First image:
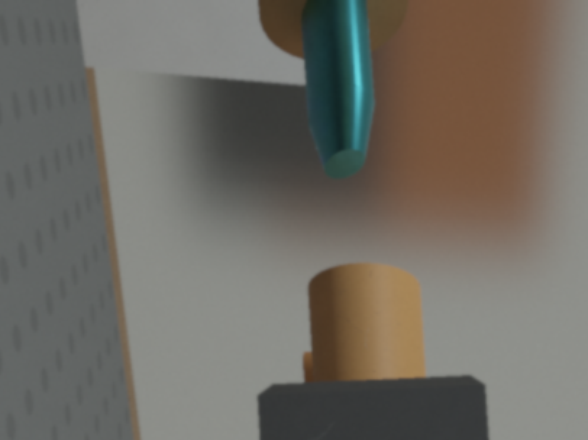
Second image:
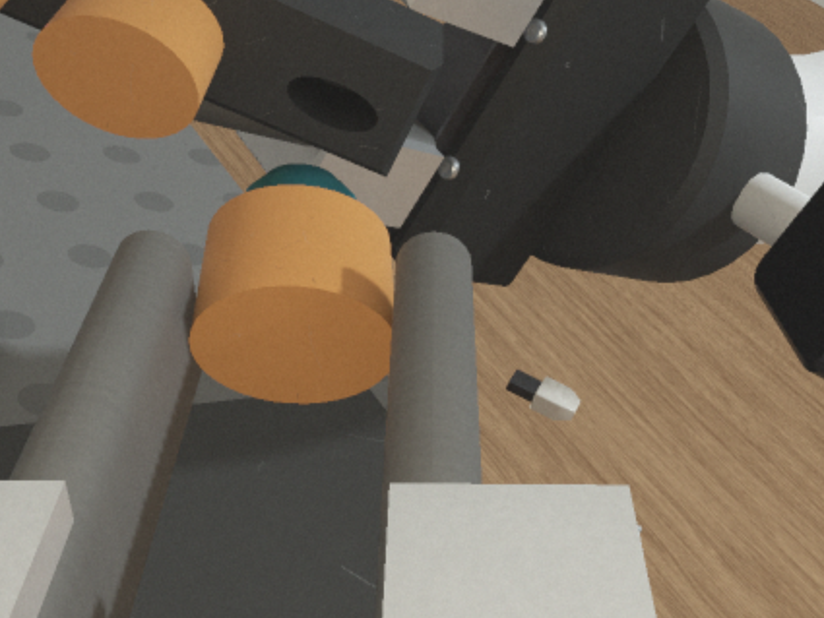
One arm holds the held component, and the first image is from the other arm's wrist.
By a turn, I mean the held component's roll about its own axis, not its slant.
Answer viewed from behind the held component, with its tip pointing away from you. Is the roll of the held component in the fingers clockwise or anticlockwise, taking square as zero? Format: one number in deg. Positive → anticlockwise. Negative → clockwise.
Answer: -8
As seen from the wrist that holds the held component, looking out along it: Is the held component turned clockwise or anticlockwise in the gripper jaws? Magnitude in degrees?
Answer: 8° clockwise
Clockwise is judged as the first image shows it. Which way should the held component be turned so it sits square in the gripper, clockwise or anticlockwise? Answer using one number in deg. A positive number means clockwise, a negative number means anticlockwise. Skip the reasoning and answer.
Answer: 8
